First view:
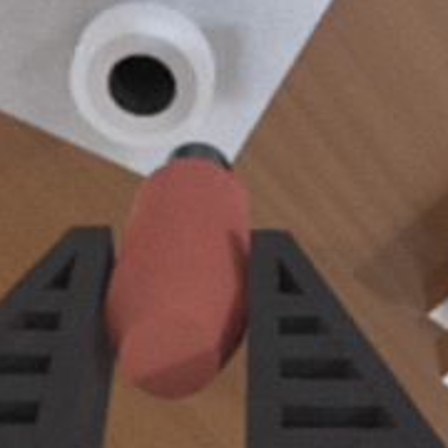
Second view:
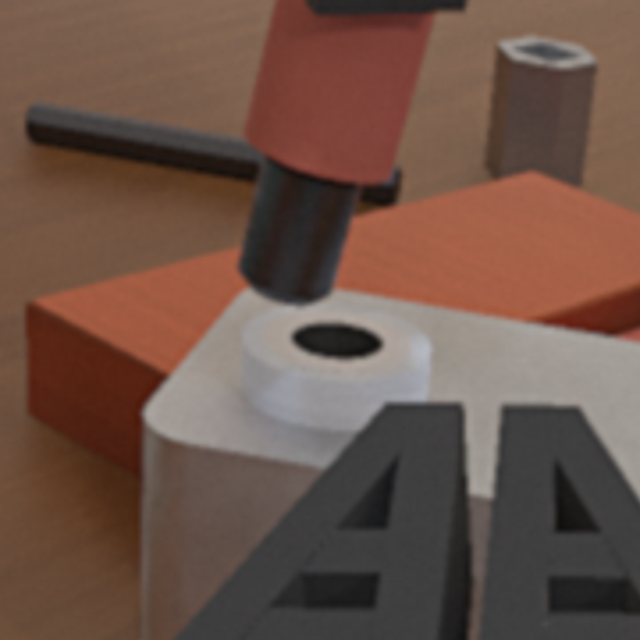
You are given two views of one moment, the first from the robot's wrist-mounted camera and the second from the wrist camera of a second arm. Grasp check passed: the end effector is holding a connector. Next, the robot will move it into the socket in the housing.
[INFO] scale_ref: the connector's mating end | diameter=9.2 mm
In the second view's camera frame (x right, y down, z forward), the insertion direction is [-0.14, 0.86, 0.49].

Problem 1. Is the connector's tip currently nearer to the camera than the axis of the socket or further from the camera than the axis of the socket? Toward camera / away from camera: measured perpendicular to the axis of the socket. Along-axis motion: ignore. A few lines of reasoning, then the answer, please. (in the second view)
The second view: tip at (281, 292), socket at (337, 341)
The first view: tip at (197, 171), socket at (141, 85)
Let g be the gap along the axis, d the offset away from the second view's camera, and s the offset to the right in the second view
s ≈ -5.6 mm
In the second view it looks 4.2 mm out along the axis: 0.91 g + 0.41 d + 0.01 s = 4.2
In the first view it looks 9.4 mm across the axis (right is positive): -1.0 d = 9.4
Solving: g = 8.9 mm, d = -9.4 mm
=> nearer
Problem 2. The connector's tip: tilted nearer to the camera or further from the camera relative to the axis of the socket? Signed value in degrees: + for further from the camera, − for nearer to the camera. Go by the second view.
-3
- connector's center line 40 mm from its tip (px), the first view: (175, 319)
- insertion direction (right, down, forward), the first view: [-0.01, -0.63, 0.77]
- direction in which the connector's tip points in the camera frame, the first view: [-0.02, -0.47, 0.88]
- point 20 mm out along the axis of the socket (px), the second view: (350, 151)
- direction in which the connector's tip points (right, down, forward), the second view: [-0.32, 0.86, 0.40]
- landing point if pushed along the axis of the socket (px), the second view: (277, 376)
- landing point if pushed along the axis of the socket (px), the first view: (201, 137)
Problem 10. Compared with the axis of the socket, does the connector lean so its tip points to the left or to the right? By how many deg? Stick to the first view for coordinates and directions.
right, 2°
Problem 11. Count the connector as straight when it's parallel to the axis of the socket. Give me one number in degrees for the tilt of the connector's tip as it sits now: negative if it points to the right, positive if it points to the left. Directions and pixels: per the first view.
-2°
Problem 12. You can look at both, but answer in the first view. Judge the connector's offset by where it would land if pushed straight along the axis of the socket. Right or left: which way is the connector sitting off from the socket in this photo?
right
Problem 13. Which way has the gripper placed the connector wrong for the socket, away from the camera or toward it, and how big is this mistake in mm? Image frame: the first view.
Away from the camera, 6.3 mm.
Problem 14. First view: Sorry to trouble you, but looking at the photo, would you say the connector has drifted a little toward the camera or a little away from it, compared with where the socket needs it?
away
